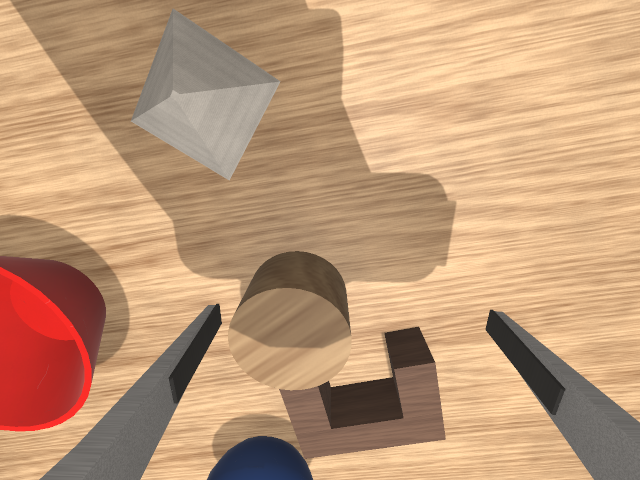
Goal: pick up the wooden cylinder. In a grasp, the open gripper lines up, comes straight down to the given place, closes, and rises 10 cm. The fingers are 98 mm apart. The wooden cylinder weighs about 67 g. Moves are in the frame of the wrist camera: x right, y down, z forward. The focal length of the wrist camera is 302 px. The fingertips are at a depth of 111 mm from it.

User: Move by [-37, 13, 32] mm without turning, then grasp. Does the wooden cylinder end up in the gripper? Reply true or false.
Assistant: true

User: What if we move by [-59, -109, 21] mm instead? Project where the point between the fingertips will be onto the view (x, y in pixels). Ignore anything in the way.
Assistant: [212, 55]

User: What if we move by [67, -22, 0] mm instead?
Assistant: [533, 257]

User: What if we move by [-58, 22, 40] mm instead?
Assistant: [228, 339]

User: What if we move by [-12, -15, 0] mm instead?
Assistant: [321, 275]
